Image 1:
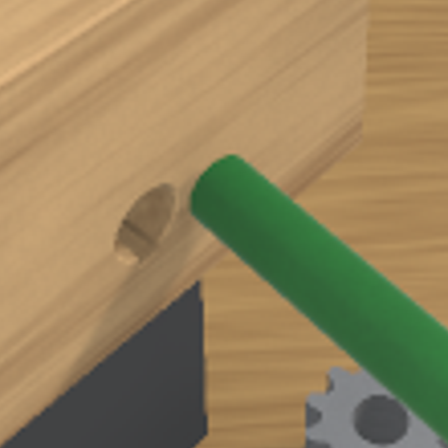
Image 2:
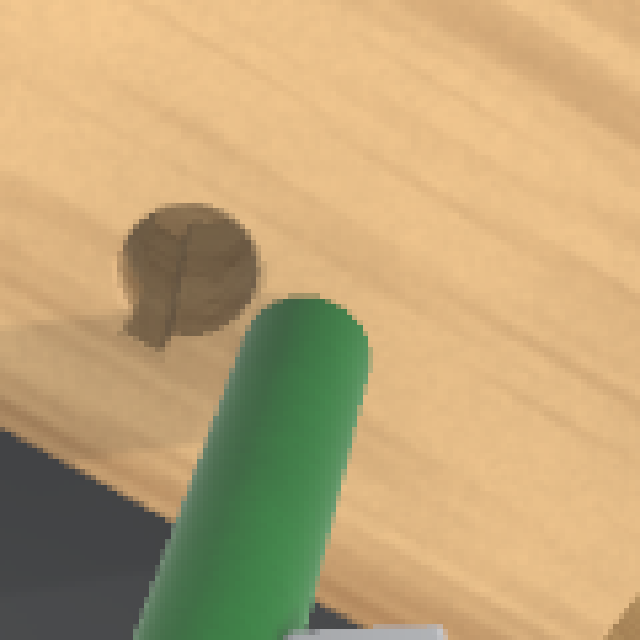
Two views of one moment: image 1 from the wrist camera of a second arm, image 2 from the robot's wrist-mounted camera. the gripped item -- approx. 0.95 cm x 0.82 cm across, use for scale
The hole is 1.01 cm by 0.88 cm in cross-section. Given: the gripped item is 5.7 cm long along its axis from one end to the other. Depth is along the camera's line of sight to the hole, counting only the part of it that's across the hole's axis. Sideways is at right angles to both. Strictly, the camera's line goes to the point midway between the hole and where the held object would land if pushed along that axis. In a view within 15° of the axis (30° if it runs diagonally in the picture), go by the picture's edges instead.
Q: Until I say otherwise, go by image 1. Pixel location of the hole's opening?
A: (147, 223)

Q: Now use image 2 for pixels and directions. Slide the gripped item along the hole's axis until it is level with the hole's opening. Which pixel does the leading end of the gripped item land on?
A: (306, 347)

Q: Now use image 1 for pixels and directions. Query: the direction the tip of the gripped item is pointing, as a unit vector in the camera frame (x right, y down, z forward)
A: [-0.66, -0.42, 0.62]

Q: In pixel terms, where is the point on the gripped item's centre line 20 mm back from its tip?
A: (346, 298)

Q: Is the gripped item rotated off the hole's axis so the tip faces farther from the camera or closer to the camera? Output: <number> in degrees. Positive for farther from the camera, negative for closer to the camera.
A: 3.2

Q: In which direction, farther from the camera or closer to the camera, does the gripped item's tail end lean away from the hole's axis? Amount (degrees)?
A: 3.2° closer

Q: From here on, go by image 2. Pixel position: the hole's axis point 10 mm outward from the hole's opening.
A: (176, 336)

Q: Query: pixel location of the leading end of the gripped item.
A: (305, 357)

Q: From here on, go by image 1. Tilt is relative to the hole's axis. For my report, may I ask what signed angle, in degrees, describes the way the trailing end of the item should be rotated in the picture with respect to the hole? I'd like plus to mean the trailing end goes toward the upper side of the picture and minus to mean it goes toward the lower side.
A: +4.5°

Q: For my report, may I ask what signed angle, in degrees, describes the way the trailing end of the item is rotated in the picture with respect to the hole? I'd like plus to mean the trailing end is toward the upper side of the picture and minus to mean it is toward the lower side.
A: -4.5°

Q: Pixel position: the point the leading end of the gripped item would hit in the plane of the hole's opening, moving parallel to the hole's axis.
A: (206, 179)

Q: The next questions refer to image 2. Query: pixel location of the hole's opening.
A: (187, 273)

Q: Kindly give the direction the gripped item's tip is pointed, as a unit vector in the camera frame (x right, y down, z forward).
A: [0.12, -0.41, 0.90]

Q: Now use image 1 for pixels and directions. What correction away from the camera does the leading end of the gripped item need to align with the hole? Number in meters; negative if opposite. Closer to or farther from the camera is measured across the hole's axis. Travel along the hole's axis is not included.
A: -0.0049

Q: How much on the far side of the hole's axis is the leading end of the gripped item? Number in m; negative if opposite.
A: 0.0049

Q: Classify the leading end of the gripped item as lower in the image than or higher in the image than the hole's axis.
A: Higher

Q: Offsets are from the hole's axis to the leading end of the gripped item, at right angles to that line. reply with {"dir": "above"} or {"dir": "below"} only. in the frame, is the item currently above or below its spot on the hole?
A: {"dir": "above"}

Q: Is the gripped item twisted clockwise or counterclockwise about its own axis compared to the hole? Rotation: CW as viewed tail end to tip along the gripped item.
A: Counterclockwise

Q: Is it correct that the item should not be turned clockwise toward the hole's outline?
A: No

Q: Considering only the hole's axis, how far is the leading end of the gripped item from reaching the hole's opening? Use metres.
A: 0.0016 m

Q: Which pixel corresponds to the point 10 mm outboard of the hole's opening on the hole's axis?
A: (215, 275)

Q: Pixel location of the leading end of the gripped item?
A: (217, 187)
